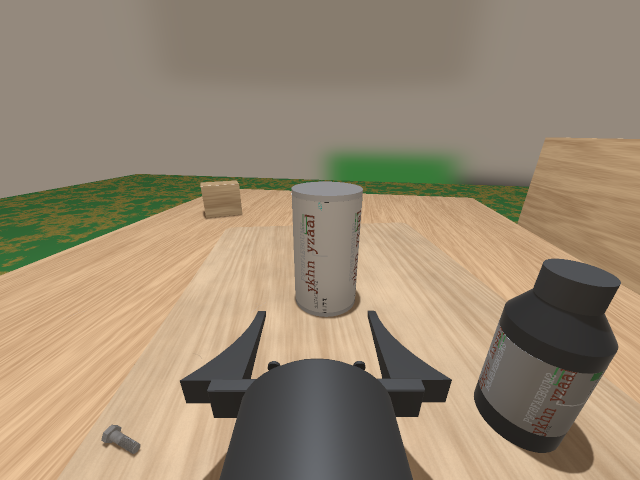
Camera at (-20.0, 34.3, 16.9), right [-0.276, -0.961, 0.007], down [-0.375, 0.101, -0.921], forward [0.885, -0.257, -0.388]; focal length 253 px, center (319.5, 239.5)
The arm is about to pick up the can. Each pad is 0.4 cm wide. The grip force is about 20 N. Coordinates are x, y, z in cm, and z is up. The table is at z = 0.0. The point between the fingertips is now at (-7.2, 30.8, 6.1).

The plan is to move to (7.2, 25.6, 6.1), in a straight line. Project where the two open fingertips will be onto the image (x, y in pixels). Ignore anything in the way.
(299, 230) and (353, 230)

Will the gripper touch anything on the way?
Yes

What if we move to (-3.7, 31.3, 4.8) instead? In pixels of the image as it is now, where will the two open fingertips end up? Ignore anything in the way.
(257, 299) and (341, 299)

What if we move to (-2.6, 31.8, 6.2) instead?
(247, 277) and (330, 277)
